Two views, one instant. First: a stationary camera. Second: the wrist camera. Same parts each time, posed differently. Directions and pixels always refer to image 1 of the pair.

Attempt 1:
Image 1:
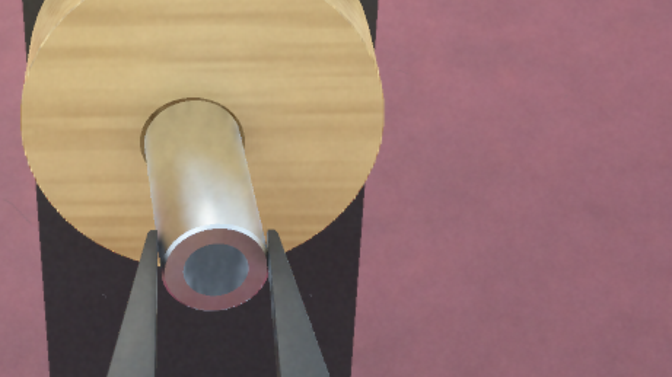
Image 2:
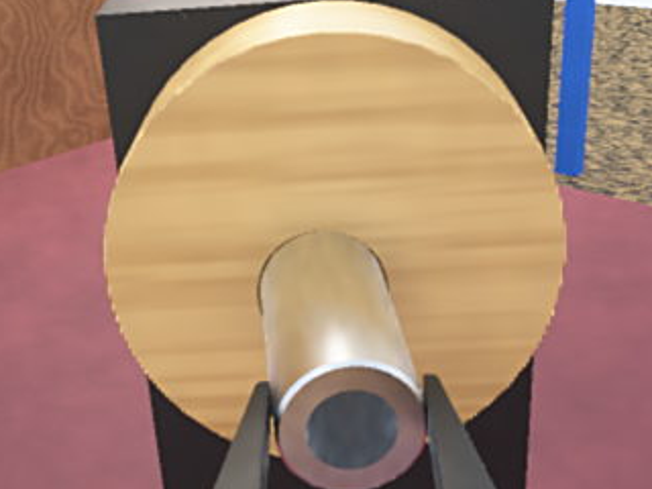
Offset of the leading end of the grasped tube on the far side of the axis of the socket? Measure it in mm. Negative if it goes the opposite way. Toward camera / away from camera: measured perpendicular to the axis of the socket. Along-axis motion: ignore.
-2.7
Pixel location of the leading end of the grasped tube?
[192, 142]
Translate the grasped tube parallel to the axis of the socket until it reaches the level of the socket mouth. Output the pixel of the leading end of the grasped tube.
[192, 133]
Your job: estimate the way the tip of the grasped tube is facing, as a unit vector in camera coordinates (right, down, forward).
[-0.01, -0.56, 0.83]
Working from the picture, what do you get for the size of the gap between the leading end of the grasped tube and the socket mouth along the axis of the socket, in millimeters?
4.0 mm

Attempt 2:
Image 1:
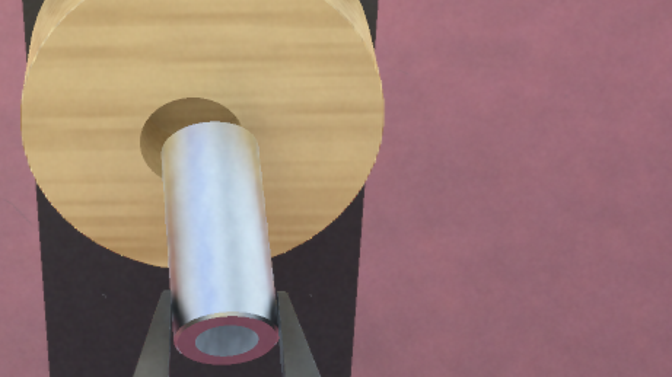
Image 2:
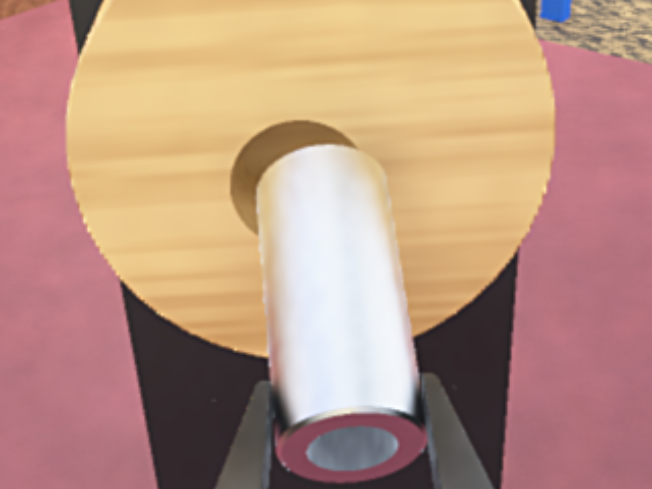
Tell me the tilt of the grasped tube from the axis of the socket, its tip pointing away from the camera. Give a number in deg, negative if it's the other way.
-22
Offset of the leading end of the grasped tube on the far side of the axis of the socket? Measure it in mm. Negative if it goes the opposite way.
-2.3
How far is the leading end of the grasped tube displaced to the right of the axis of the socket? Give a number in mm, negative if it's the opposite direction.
4.1
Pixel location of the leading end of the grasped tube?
[209, 151]
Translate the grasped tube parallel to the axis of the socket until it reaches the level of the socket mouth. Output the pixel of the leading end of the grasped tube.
[209, 133]
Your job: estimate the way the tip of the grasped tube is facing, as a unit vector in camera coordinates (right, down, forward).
[-0.01, -0.83, 0.56]
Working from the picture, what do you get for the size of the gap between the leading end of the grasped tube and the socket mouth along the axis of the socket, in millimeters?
7.9 mm

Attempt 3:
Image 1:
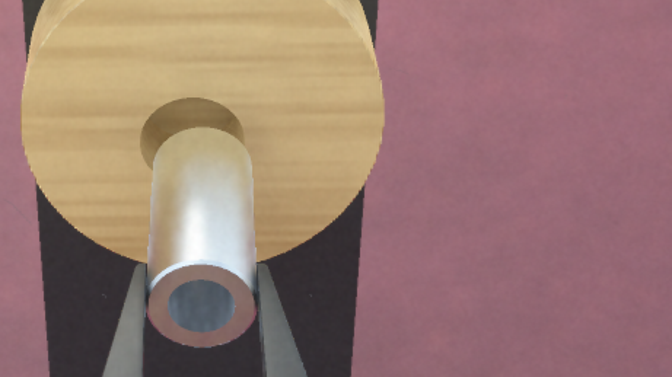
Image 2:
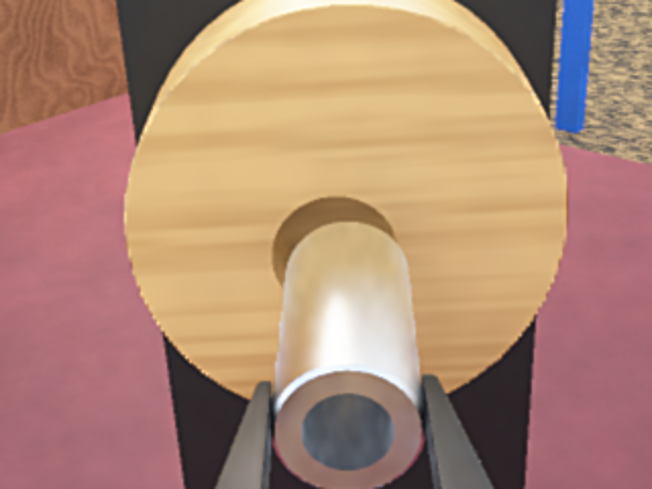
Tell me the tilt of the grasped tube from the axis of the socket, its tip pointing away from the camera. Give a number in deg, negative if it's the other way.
0
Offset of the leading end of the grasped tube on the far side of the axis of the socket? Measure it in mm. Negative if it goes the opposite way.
-2.4
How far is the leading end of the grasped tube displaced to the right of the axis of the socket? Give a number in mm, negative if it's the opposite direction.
2.2
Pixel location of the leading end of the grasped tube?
[202, 169]
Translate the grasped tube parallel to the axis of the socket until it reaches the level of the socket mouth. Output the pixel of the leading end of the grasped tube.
[201, 133]
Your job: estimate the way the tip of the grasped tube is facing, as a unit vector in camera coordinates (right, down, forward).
[0.10, -0.57, 0.82]
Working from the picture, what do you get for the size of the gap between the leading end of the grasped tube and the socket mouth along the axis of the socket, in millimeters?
15.7 mm
